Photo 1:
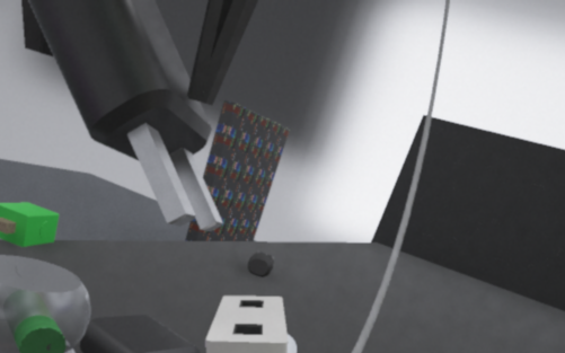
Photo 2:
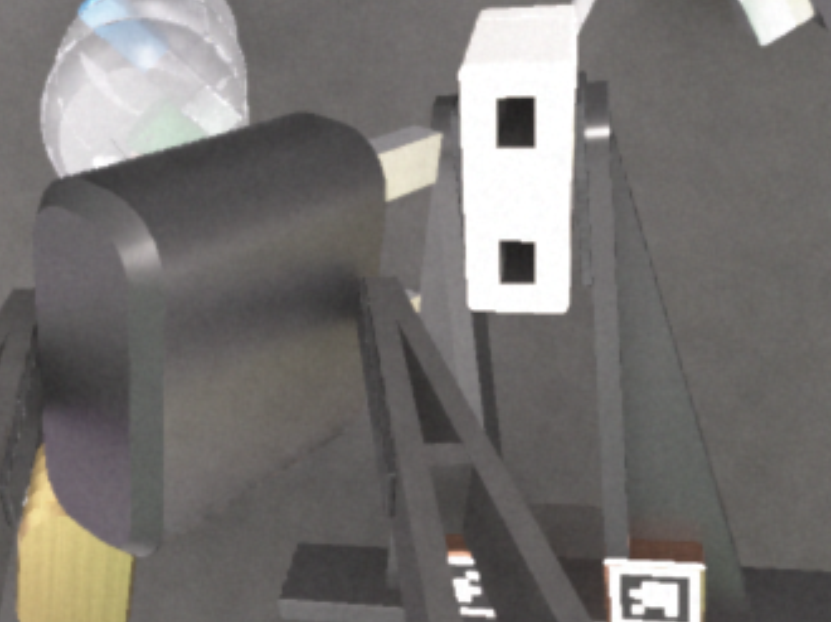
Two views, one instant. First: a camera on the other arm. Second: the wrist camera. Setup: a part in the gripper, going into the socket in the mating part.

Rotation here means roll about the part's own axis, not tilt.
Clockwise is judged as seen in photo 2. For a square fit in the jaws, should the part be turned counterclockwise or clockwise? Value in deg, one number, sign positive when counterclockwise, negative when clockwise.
6.0
